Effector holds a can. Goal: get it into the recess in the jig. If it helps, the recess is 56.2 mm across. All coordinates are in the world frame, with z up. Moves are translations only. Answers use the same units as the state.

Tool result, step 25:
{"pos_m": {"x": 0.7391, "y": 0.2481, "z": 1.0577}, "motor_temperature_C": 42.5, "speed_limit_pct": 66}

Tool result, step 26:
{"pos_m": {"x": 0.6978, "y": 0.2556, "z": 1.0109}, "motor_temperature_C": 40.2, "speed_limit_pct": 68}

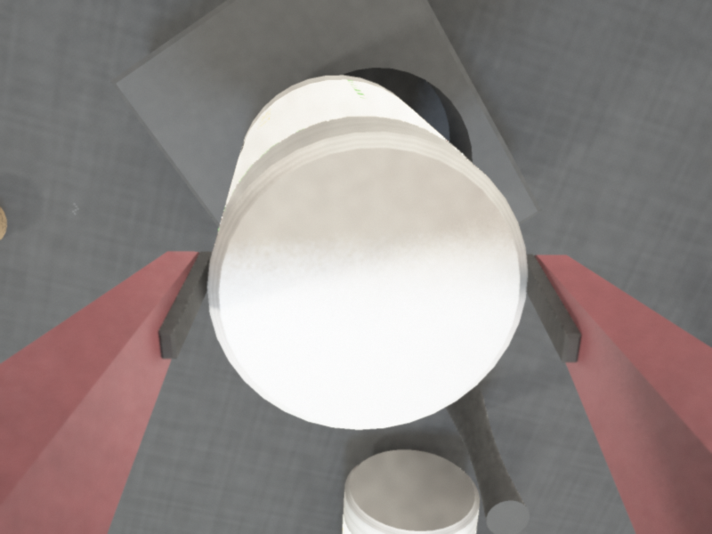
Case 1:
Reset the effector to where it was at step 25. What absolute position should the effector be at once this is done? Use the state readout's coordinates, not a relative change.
{"x": 0.7391, "y": 0.2481, "z": 1.0577}
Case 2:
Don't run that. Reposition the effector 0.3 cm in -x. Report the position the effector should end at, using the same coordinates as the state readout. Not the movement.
{"x": 0.6948, "y": 0.2556, "z": 1.0109}
